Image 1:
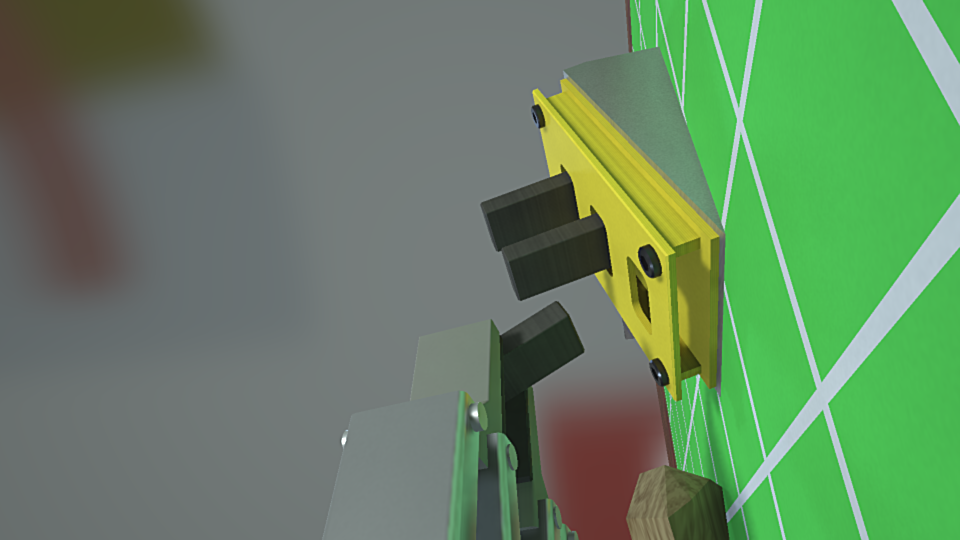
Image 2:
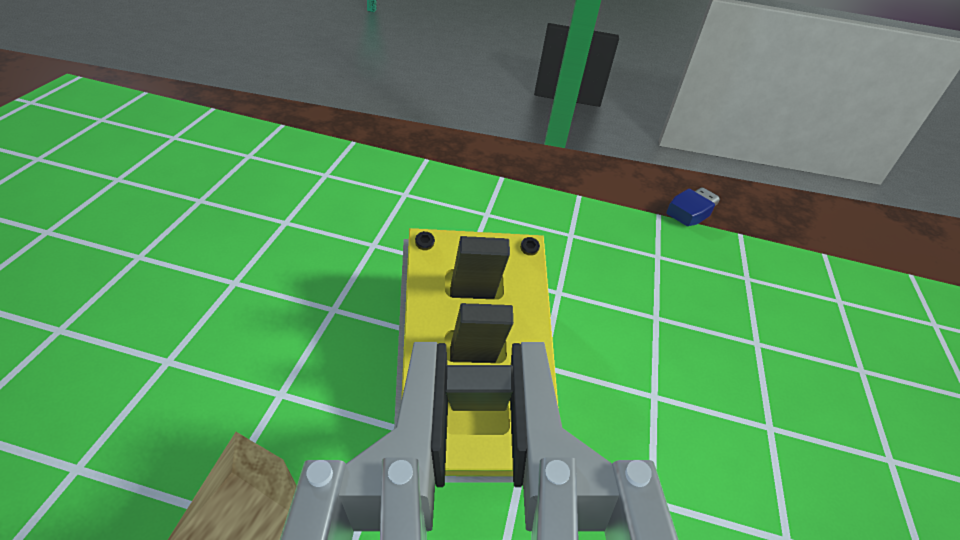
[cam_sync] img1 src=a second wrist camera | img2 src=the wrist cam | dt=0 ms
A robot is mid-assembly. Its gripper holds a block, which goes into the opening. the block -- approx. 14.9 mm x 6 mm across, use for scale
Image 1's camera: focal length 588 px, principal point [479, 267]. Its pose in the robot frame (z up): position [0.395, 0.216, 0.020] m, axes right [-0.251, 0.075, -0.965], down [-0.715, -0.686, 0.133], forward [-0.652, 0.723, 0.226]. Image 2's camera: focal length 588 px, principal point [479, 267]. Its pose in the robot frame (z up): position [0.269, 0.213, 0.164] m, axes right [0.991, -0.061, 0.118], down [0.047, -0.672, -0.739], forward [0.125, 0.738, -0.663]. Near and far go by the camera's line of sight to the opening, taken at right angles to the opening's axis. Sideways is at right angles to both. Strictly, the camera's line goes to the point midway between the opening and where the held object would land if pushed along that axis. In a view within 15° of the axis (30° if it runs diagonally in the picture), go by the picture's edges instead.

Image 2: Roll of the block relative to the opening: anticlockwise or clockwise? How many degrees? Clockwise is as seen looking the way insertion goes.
Clockwise, 0.6°

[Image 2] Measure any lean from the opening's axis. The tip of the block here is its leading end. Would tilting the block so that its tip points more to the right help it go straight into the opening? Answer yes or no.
no

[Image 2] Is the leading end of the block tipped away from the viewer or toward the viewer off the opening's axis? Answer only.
Away
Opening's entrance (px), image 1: [639, 296]
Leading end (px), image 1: [572, 326]
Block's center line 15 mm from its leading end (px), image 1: [517, 360]
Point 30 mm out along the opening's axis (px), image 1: [518, 341]
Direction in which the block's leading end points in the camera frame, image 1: [0.85, -0.53, 0.04]
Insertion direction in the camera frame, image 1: [0.94, -0.35, 0.02]
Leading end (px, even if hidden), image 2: [479, 399]
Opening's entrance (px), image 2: [476, 416]
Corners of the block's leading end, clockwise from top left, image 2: [453, 390], [504, 390], [504, 409], [453, 409]
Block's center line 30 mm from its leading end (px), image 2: [479, 381]
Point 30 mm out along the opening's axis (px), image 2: [492, 385]
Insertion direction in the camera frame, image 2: [-0.13, 0.48, 0.87]
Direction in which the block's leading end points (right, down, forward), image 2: [0.00, 0.35, 0.94]
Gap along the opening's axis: 17 mm
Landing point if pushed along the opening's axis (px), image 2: [471, 416]
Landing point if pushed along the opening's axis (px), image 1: [639, 300]

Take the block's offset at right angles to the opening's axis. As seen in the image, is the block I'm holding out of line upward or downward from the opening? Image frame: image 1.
downward

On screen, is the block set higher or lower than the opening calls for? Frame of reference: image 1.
lower

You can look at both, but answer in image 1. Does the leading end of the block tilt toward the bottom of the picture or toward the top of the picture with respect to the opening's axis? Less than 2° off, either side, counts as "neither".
Up

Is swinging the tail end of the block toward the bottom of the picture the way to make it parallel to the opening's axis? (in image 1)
No
